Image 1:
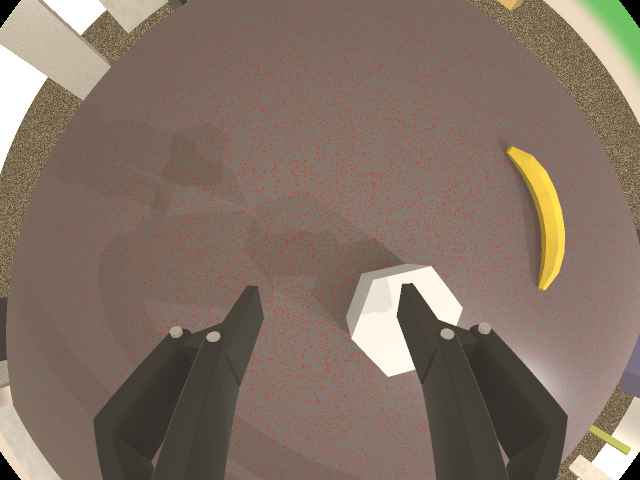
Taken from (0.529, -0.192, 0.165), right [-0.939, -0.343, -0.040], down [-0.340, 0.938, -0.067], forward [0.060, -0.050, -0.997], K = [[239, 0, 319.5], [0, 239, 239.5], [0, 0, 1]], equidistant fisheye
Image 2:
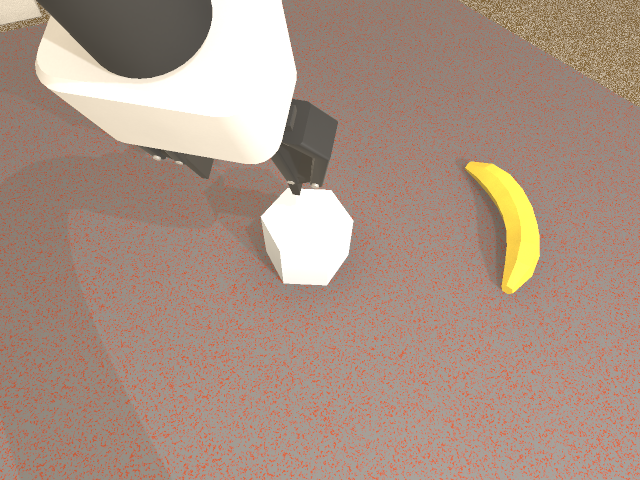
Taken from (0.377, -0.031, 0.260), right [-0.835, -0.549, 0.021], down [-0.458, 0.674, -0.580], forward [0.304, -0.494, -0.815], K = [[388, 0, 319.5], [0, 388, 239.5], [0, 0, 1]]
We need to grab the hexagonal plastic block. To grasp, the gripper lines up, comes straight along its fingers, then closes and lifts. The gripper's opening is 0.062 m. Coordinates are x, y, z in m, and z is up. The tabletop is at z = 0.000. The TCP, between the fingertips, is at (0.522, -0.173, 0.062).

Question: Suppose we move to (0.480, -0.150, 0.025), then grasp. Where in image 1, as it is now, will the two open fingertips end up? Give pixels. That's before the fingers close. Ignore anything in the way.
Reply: (329, 349) and (426, 342)

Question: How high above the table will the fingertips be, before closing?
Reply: 0.025 m

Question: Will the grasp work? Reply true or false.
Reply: false

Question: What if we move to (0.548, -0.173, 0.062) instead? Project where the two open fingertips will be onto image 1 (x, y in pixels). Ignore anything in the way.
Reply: (211, 281) and (344, 282)

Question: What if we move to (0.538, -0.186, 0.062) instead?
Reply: (239, 264) and (377, 262)

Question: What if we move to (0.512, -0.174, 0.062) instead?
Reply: (281, 308) and (418, 304)

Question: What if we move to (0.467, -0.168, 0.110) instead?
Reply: (396, 413) and (548, 368)

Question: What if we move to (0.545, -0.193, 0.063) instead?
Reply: (229, 244) and (366, 242)

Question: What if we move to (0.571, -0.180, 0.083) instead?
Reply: (153, 247) and (293, 245)

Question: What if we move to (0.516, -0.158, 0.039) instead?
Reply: (274, 324) and (387, 322)
